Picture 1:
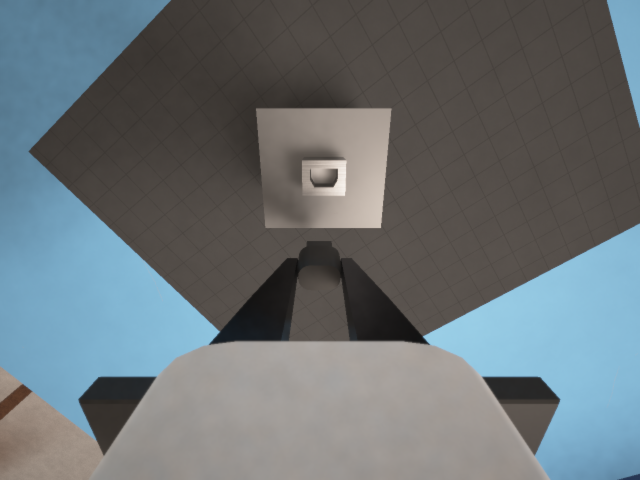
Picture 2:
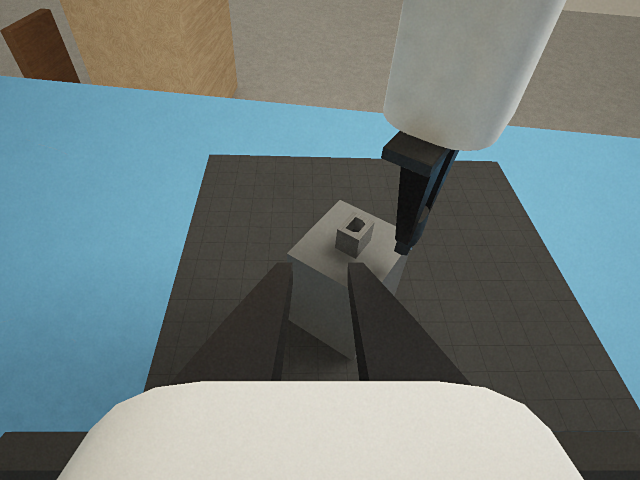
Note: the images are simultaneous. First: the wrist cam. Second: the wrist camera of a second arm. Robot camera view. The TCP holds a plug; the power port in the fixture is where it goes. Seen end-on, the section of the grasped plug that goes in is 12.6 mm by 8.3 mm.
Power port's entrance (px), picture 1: (323, 178)
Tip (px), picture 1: (319, 248)
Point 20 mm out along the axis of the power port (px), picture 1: (324, 185)
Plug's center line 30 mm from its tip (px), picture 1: (319, 277)
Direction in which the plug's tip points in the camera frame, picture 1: [0.00, -0.38, 0.93]
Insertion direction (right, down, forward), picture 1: [0.00, -0.37, 0.93]
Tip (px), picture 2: (404, 248)
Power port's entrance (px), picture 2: (356, 225)
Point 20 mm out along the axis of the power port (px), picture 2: (360, 202)
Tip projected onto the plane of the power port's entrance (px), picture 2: (403, 251)
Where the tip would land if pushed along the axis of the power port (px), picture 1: (319, 245)
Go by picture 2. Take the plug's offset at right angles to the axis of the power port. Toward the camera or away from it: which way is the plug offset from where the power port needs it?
Toward
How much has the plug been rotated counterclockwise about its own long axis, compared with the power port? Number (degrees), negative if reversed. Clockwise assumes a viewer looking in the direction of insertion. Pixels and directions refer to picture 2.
0
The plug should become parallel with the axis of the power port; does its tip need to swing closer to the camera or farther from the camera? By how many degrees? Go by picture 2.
0 degrees
